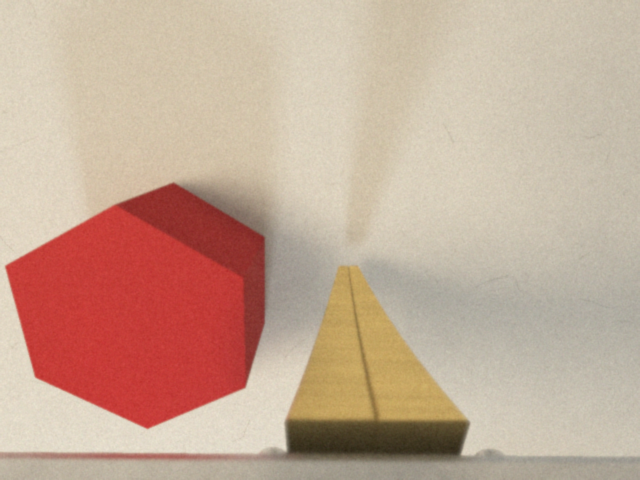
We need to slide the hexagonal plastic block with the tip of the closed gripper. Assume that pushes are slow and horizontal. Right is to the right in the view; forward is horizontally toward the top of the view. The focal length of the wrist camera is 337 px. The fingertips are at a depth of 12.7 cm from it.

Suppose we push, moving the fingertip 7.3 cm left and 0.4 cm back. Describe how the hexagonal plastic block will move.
It slides along with almost no turn.

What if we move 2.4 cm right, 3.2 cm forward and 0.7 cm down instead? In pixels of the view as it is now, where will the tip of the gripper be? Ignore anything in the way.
(414, 194)

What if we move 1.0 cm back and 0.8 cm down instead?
(345, 294)
